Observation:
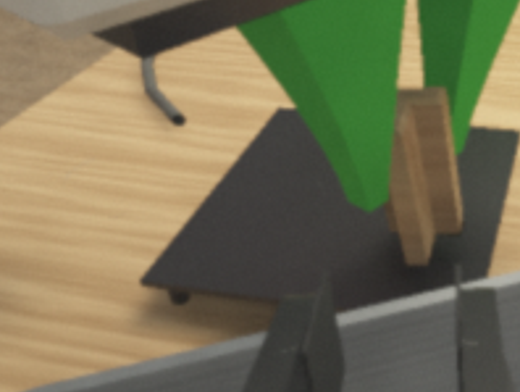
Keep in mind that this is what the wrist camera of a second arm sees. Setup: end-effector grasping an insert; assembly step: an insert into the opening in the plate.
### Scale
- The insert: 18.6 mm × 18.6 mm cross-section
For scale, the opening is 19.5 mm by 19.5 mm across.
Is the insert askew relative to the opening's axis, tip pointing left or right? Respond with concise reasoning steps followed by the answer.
Tip at [423, 242]
30 mm back along its center line: [404, 144]
If it were straight, that would be at [420, 138]
The difference has a component of 15.6 px left
At about 4.38 px/mm, that's 15.6 / 4.38 = 3.6 mm
Its tail end leans asin(3.6 / 30) = 7° that way, so its tip points right
Final answer: right

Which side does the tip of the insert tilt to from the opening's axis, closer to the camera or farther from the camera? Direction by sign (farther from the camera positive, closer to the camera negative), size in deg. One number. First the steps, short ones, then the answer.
If it were straight, the insert would be seen about 52° from end-on
It's seen about 49° from end-on
Its tail end leans 52 - 49 = 3° closer to the camera, so its tip points farther from the camera
Final answer: 3

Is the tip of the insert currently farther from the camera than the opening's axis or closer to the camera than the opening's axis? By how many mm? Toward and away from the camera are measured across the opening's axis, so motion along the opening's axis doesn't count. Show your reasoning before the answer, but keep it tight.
Tip at [423, 242], opening at [423, 238]
Gap along the axis ≈ 3.4 mm
Pushed straight in, it lands at [424, 252]
Its miss has a component of 14.2 px closer to the camera
Scale that way ≈ 2.32 px/mm
Offset = 14.2 / 2.32 = 6.1 mm
Final answer: closer, 6.1 mm

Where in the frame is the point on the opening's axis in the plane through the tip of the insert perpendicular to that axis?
[423, 227]
